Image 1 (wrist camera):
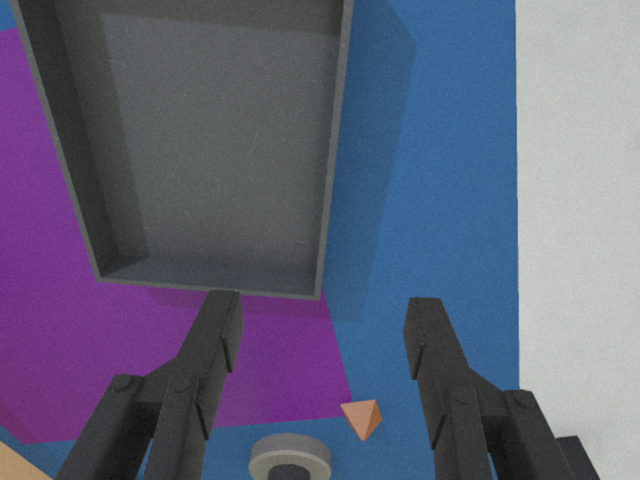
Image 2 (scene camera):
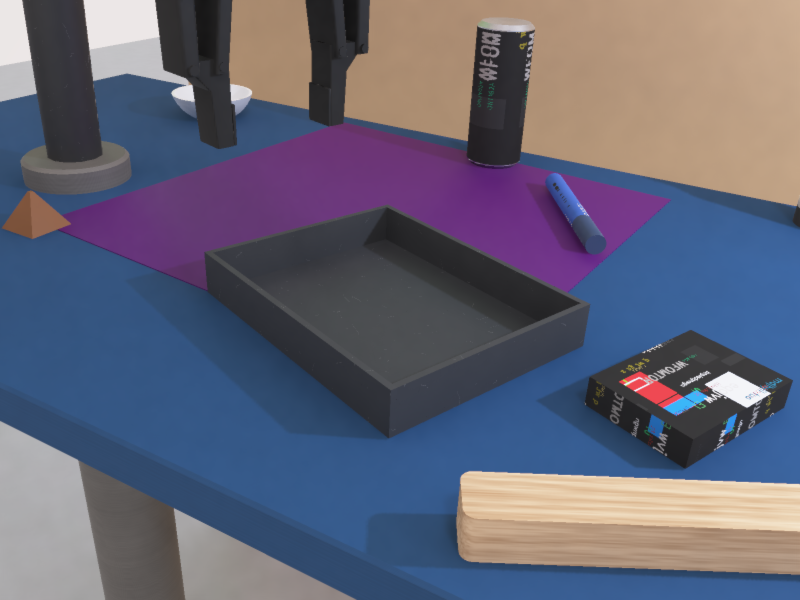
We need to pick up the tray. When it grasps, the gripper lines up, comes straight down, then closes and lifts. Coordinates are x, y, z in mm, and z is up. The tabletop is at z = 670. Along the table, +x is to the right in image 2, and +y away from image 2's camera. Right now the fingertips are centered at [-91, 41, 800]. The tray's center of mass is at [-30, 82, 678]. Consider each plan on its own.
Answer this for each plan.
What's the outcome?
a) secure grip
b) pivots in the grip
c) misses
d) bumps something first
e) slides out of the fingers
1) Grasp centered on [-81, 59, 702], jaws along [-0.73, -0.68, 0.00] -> c
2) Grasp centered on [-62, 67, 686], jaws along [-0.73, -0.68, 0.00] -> d
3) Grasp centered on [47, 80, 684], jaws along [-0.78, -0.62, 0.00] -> a
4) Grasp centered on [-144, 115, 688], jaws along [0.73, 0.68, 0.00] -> d
